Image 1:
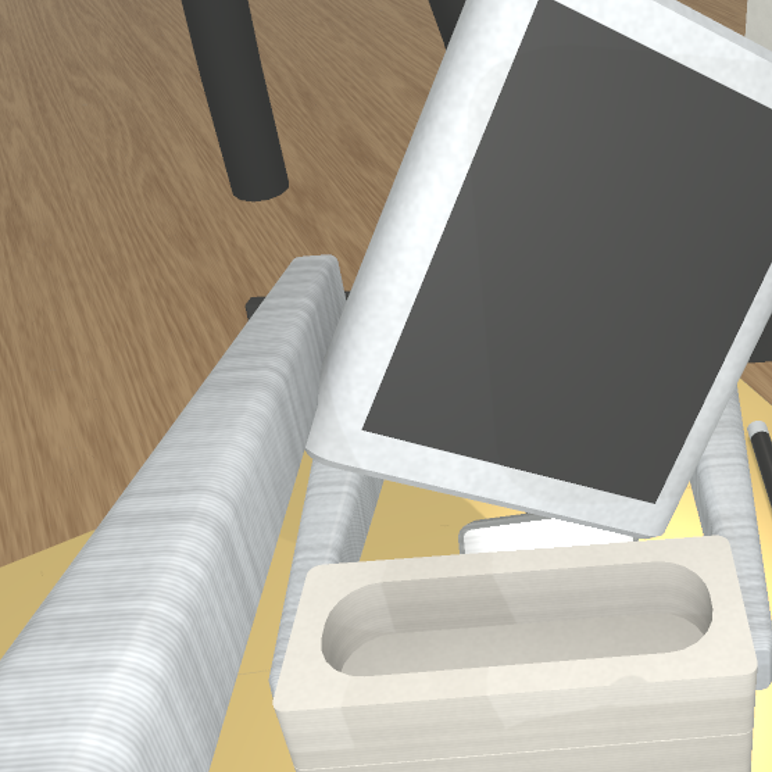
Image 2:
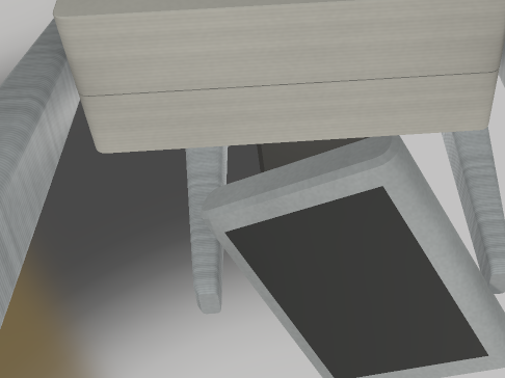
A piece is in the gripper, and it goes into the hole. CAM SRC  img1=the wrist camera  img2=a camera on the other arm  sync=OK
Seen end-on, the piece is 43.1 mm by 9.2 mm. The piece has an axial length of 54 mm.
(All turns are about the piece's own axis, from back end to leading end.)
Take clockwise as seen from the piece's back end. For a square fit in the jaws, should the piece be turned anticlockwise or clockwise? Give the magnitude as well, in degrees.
clockwise, 19 degrees
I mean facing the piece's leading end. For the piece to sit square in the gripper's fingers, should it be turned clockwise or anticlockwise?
anticlockwise
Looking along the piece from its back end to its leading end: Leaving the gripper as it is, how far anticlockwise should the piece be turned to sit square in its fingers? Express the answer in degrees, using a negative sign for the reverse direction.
-19
